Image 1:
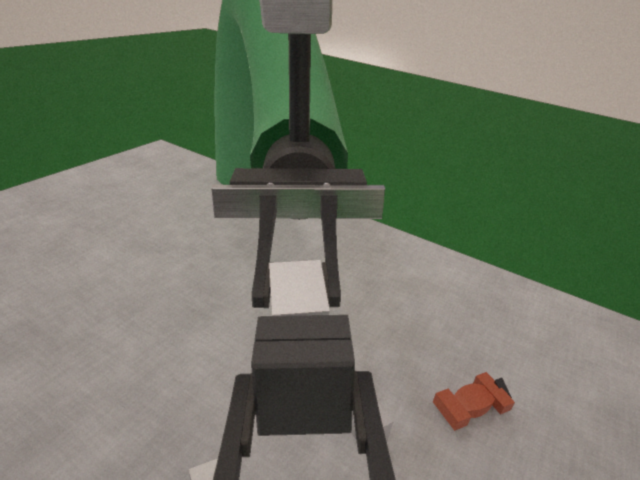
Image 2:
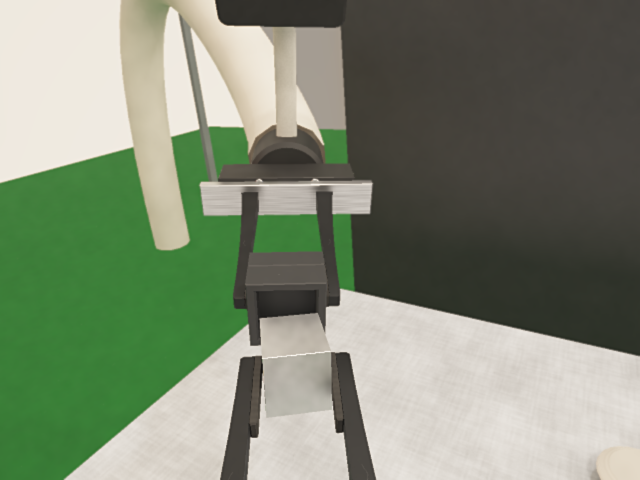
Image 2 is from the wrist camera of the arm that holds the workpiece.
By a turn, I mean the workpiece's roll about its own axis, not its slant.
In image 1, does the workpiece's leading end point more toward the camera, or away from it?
Toward
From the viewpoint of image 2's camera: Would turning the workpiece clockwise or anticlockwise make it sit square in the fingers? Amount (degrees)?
1° clockwise
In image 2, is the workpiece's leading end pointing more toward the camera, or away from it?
Away
